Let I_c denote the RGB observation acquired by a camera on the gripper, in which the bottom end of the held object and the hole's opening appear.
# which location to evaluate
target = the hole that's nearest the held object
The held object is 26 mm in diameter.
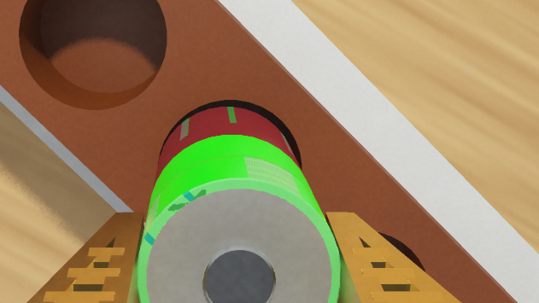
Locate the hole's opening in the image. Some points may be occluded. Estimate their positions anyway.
[229, 170]
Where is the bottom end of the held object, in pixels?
[226, 174]
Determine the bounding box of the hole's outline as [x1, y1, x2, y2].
[158, 100, 301, 239]
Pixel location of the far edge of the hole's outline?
[238, 239]
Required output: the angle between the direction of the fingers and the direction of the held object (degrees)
14
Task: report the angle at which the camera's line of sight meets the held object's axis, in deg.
15
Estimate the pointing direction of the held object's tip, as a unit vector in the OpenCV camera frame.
[0.00, -0.16, 0.99]
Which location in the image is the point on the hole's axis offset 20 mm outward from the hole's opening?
[234, 202]
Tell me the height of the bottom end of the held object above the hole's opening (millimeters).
2.0
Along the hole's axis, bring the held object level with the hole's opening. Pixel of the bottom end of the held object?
[226, 171]
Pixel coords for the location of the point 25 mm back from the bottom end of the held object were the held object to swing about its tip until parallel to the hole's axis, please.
[231, 215]
